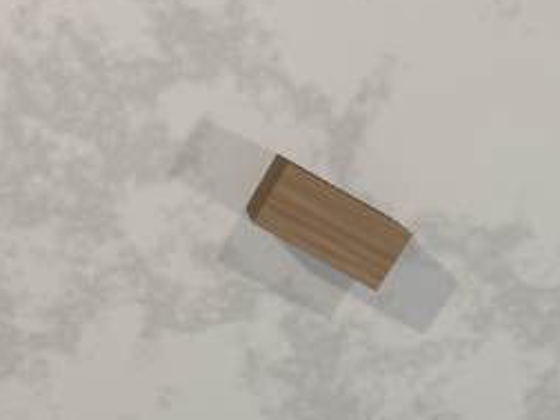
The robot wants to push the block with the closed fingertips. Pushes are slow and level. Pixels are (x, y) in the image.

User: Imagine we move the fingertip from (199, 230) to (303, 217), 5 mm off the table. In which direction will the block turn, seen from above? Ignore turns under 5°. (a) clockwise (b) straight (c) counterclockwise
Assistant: a
